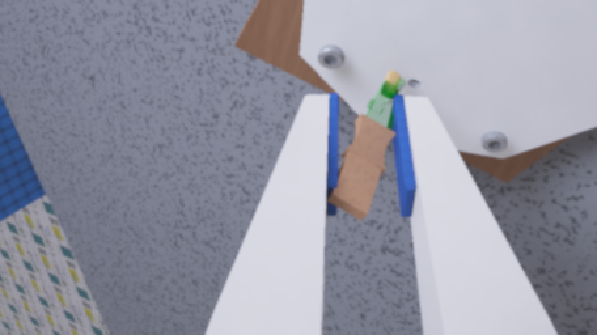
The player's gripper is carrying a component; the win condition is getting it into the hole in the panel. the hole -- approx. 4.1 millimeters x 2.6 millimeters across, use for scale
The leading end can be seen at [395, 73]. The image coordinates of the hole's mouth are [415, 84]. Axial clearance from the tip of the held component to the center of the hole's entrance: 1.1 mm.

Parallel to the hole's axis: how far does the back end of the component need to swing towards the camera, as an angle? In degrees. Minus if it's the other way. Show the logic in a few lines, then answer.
If it were straight, the component would be seen about 41° from end-on
It's seen about 37° from end-on
Its back end leans 41 - 37 = 4° closer to the camera, so its leading end points farther from the camera
So: -4
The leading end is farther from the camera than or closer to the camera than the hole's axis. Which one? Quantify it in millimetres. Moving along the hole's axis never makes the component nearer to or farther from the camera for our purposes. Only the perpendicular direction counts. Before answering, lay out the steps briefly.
Leading end at [395, 73], hole at [415, 84]
Gap along the axis ≈ 1.1 mm
Pushed straight in, it lands at [395, 70]
Its miss has a component of 12.4 px closer to the camera
Scale that way ≈ 3.06 px/mm
Offset = 12.4 / 3.06 = 4.1 mm
So: Closer, 4.1 mm
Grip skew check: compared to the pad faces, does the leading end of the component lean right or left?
Right
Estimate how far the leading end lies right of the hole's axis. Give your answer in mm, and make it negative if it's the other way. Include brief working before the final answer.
Leading end at [395, 73], hole at [415, 84]
Gap along the axis ≈ 1.1 mm
Pushed straight in, it lands at [395, 70]
Its miss has a component of 20.8 px left
Scale that way ≈ 4.11 px/mm
Offset = 20.8 / 4.11 = 5.1 mm
So: -5.1
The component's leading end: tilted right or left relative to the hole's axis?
Right
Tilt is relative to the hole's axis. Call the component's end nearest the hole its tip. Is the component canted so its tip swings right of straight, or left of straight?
Right
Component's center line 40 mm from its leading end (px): [350, 198]
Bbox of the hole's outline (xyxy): [407, 78, 423, 89]
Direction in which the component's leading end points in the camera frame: [0.30, -0.54, 0.79]
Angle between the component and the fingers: 16°
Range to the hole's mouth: 13.1 cm
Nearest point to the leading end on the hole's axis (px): [415, 87]
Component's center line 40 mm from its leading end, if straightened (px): [383, 215]
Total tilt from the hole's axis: 10°
